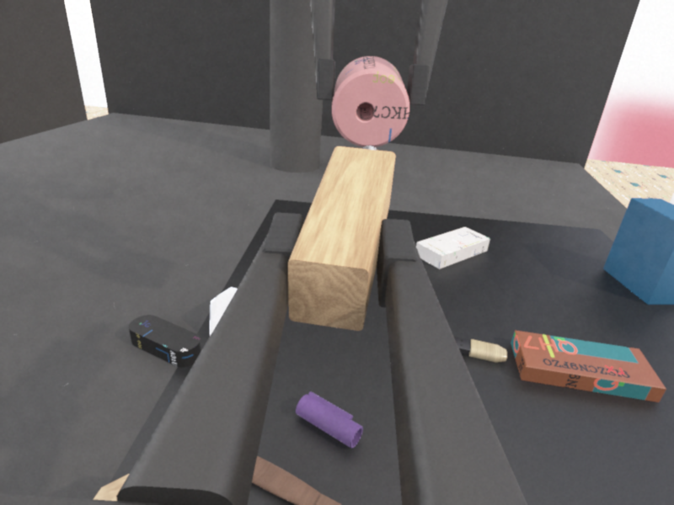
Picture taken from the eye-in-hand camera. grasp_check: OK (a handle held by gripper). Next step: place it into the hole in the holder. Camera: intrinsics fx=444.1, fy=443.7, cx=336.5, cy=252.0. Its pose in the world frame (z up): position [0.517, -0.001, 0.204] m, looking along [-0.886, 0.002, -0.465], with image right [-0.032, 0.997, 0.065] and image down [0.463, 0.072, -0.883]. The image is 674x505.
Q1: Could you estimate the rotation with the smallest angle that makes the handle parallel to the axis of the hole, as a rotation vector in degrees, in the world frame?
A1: [1, 0, 7]
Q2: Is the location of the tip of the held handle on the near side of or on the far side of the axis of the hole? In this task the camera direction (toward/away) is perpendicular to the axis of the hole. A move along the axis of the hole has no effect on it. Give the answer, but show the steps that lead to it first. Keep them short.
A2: Tip at [369, 155], hole at [365, 112]
Gap along the axis ≈ 47.7 mm
Pushed straight in, it lands at [367, 119]
Its miss has a component of 6.8 px to the far side
Scale that way ≈ 2.09 px/mm
Offset = 6.8 / 2.09 = 3.3 mm
Final answer: far side
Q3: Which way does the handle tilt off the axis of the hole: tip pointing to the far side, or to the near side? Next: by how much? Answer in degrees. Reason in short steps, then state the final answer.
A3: Tip at [369, 155]
50 mm back along its center line: [351, 213]
If it were straight, that would be at [373, 216]
The difference has a component of 3.6 px to the near side
At about 2.96 px/mm, that's 3.6 / 2.96 = 1.2 mm
Its back end leans asin(1.2 / 50) = 1° that way, so its tip points to the far side
Final answer: 1° to the far side
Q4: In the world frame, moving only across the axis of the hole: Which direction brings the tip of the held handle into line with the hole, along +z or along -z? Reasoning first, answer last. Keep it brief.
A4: Move right ≈ -0.6 mm, along [0.02, 0.99, 0.16]
Move to the far side ≈ -3.3 mm, along [-0.10, 0.16, -0.98]
z: -0.6 × 0.16 + -3.3 × -0.98 = 3.1 mm
Final answer: +z
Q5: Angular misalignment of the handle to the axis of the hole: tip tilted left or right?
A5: right
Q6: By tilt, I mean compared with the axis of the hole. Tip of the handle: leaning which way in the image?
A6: Right
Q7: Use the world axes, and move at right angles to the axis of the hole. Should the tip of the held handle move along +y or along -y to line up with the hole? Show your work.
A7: Move right ≈ -0.6 mm, along [0.02, 0.99, 0.16]
Move to the far side ≈ -3.3 mm, along [-0.10, 0.16, -0.98]
y: -0.6 × 0.99 + -3.3 × 0.16 = -1.1 mm
Final answer: -y
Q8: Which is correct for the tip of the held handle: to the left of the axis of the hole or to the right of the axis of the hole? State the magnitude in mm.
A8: 0.6 mm right
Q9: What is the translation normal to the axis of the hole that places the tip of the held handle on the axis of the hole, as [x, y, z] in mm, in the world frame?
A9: [0.3, -1.1, 3.1]
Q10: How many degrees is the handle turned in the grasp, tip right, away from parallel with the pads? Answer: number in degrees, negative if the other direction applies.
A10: 7
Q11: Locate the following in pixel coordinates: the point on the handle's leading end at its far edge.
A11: [369, 164]
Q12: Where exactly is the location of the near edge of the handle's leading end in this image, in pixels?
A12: [368, 145]
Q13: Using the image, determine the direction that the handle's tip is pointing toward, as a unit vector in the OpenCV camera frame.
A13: [0.17, -0.53, 0.83]
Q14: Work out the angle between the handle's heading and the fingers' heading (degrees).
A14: 7
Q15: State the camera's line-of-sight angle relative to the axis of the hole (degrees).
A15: 16
